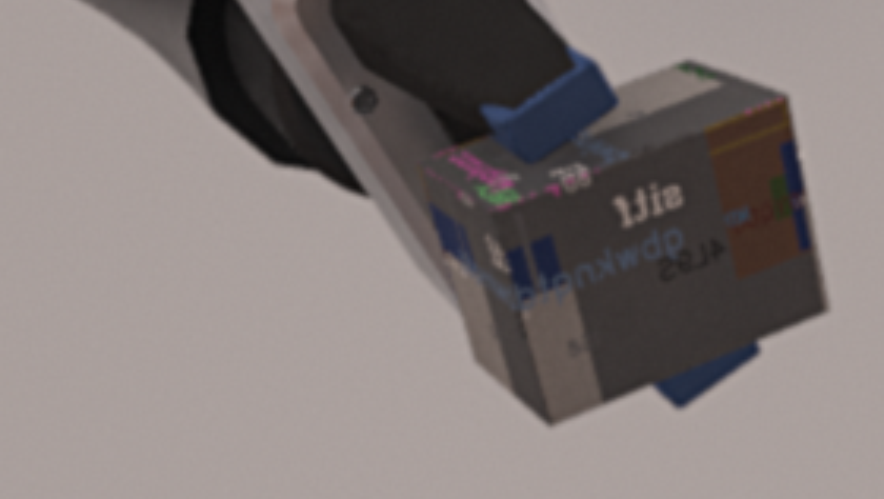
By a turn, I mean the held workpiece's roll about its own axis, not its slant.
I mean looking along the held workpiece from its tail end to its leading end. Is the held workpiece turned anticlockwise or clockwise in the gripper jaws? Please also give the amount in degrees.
Anticlockwise, 16.0°
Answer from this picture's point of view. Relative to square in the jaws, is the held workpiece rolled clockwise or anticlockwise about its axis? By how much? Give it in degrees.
Clockwise, 16.0°
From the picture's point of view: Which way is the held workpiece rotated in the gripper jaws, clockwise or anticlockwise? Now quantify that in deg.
Clockwise, 16.0°
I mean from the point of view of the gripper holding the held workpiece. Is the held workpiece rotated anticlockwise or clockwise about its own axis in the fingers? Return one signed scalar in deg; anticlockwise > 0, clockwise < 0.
16.0
